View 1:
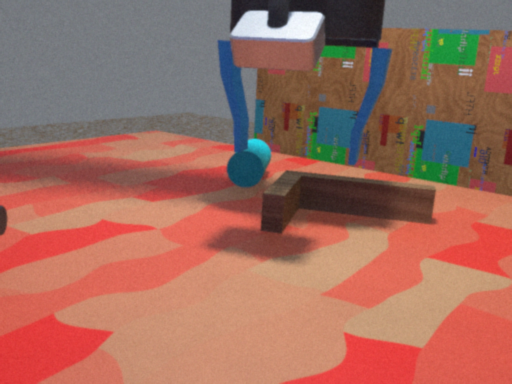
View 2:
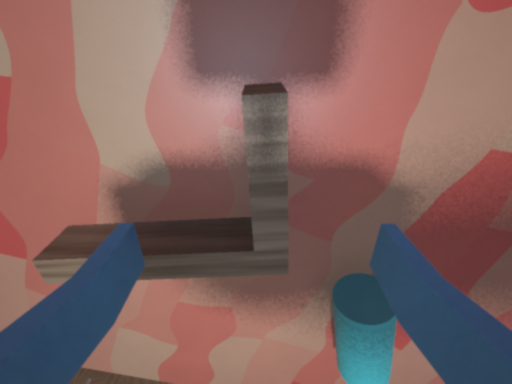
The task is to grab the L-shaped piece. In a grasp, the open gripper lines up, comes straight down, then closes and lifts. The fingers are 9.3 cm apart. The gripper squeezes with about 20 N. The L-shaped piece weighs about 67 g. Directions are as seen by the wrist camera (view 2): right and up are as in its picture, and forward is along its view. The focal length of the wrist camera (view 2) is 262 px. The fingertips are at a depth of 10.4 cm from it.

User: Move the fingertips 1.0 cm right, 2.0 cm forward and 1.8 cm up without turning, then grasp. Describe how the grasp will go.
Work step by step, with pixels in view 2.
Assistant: Open fingertips: [179, 197] and [375, 198]
Their height above the table: 2.6 cm
Way in: clear.
The fingers overlap it by 0.5 cm from their tips.
Width at the pads: 1.7 cm
Once gripped, the pads press on it head-on.
Weight: about 67 g
Center of mass: [201, 223], 4.2 cm horizontally from the middle of where it's gripped
The pads can hold that.
Answer: It's held firmly, and lifts cleanly.

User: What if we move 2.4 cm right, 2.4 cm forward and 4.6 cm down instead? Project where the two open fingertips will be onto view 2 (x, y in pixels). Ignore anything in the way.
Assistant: [210, 329] and [401, 330]

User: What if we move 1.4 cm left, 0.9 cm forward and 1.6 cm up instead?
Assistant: [115, 203] and [331, 203]
